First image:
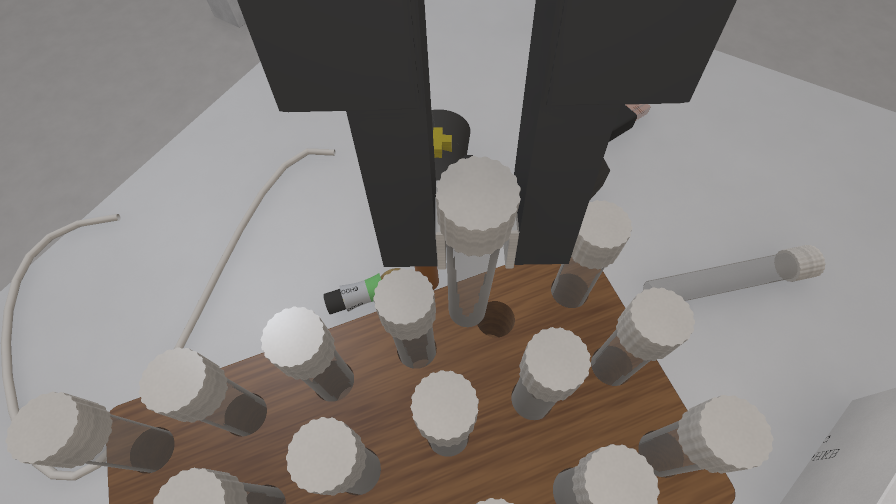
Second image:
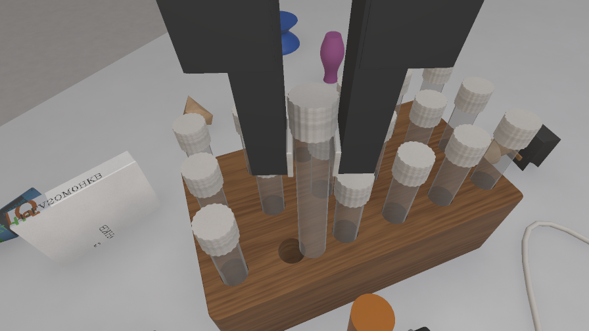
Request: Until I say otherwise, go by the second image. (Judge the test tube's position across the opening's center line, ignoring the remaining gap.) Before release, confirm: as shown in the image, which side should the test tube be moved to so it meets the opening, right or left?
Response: Left
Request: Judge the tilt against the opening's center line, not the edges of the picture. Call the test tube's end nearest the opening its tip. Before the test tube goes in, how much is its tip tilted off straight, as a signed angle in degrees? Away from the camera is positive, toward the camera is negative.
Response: -6°
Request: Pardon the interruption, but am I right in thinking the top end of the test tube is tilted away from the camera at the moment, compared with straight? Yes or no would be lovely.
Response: Yes
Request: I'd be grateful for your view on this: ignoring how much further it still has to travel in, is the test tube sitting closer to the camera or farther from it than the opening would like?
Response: closer
